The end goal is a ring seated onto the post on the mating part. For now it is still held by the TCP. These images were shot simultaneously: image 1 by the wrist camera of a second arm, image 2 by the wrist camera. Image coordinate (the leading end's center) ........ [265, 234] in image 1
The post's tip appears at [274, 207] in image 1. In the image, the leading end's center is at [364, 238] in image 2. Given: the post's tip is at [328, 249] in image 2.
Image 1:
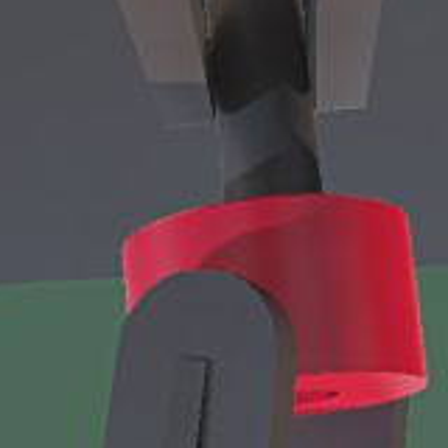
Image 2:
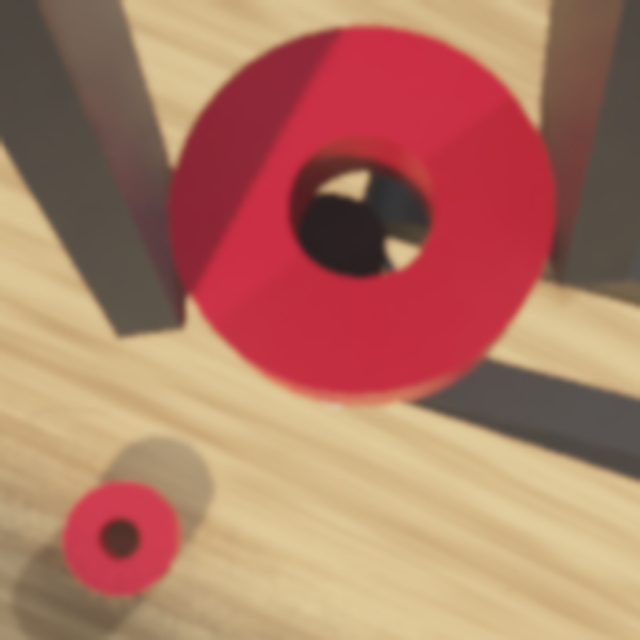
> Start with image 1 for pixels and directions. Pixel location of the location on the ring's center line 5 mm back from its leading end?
[270, 282]
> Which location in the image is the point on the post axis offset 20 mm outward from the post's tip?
[294, 397]
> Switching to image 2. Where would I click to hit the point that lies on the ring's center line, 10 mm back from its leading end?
[362, 220]
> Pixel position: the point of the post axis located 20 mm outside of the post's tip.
[324, 215]
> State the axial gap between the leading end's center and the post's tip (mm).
3.6 mm
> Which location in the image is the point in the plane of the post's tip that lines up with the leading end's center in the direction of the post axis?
[364, 243]
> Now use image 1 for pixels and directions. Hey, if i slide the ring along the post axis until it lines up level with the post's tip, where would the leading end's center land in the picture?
[261, 200]
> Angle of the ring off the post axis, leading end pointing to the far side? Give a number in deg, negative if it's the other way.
-1
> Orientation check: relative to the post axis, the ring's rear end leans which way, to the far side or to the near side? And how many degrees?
Far side, 1°
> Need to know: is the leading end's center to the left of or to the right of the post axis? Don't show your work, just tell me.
Left
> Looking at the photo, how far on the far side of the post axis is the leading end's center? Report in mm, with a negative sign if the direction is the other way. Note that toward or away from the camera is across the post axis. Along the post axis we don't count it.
-2.8
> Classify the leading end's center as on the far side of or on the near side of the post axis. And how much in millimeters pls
Near side, 2.8 mm
